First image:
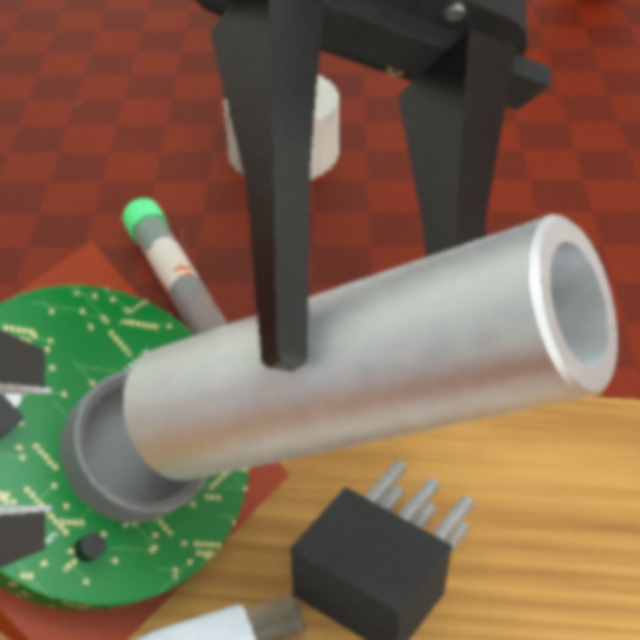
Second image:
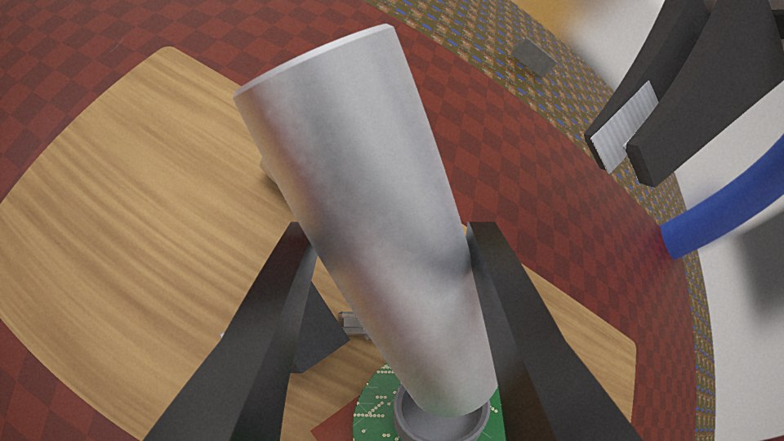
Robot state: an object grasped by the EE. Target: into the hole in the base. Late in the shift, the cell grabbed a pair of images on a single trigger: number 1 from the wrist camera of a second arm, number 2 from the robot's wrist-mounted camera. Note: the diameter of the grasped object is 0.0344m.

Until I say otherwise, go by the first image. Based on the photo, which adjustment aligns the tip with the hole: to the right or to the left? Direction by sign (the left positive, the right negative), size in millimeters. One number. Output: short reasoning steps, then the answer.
Tip at (176, 414), hole at (147, 440)
Gap along the axis ≈ 24.5 mm
Pushed straight in, it lands at (143, 438)
Its miss has a component of 4.2 px to the left
Scale that way ≈ 3.46 px/mm
Offset = 4.2 / 3.46 = 1.2 mm
Final answer: -1.2

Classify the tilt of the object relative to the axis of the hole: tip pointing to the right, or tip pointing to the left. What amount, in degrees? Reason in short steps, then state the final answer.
Tip at (176, 414)
50 mm back along its center line: (327, 373)
If it were straight, that would be at (263, 349)
The difference has a component of 72.2 px to the right
At about 4.1 px/mm, that's 72.2 / 4.1 = 17.6 mm
Its rear end leans asin(17.6 / 50) = 21° that way, so its tip points to the left
Final answer: 21° left

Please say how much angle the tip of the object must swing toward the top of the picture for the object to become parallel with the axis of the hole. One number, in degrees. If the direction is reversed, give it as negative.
-1

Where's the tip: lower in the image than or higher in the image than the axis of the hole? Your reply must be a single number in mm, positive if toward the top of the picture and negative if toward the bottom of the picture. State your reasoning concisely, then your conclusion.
Tip at (176, 414), hole at (147, 440)
Gap along the axis ≈ 24.5 mm
Pushed straight in, it lands at (143, 438)
Its miss has a component of 1.1 px toward the top of the picture
Scale that way ≈ 3.46 px/mm
Offset = 1.1 / 3.46 = 0.3 mm
Final answer: +0.3

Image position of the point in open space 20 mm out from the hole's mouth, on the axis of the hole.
(174, 420)

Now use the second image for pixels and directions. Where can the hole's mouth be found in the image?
(442, 403)

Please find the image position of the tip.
(453, 375)

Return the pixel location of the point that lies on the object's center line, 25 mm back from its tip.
(436, 336)

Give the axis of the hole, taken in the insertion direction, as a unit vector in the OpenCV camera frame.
[0.00, 0.84, 0.54]

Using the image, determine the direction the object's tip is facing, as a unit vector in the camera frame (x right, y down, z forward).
[0.35, 0.81, 0.48]

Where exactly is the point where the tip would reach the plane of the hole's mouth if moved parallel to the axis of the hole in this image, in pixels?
(445, 403)

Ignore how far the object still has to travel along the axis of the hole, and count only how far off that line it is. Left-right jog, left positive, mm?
1.3 mm

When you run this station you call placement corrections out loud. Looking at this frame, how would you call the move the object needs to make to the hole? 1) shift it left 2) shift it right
1
